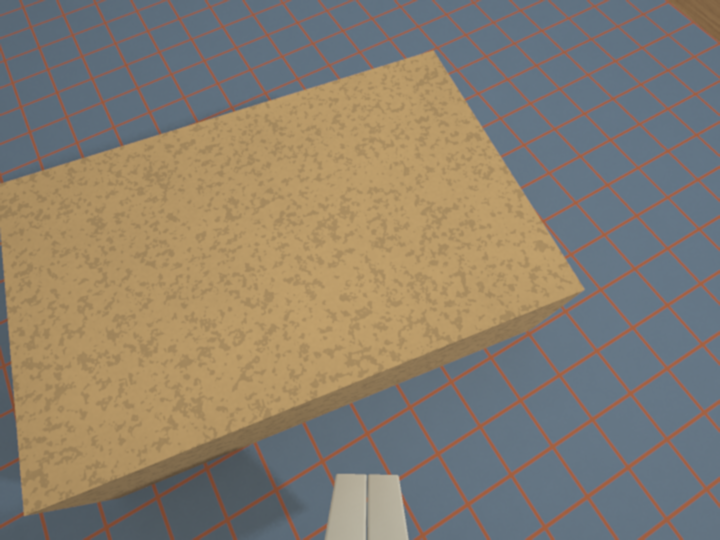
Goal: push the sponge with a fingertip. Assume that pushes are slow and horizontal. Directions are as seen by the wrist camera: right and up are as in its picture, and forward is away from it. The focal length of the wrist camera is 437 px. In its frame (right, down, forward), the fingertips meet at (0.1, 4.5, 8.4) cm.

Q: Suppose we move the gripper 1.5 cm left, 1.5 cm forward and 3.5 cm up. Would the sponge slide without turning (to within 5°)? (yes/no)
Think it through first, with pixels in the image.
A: The push goes from (366, 503) to (301, 316).
In the image, it goes mostly up.
The center of mass is at (284, 262).
The push's line passes through the center of mass.
Pushing up, through the center of mass, slides it with almost no turn.
Answer: yes
